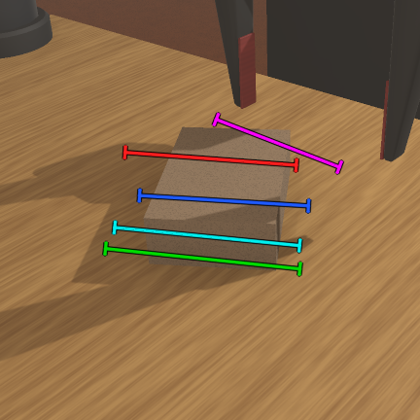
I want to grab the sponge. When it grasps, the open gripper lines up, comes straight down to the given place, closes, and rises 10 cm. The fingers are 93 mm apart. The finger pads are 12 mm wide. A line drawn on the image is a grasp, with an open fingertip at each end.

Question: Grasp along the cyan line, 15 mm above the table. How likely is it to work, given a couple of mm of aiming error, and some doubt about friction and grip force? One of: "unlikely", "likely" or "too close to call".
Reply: likely
